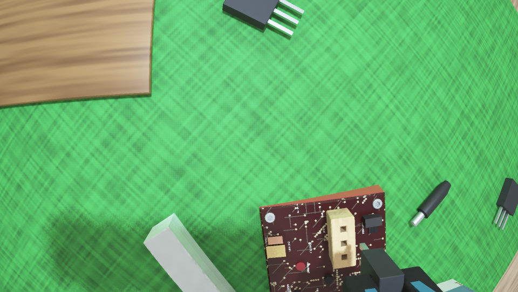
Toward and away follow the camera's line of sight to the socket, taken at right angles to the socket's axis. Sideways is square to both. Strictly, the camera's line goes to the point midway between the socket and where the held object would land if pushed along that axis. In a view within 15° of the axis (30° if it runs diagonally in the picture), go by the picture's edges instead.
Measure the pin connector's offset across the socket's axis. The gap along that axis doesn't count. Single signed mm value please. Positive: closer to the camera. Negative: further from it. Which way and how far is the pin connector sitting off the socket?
-5

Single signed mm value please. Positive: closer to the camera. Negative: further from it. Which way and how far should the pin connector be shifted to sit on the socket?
5

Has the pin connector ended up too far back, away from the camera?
Yes

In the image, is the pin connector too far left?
No

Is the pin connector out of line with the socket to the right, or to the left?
right

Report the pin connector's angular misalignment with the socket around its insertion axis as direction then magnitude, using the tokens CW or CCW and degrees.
CW 3

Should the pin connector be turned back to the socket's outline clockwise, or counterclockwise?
counterclockwise
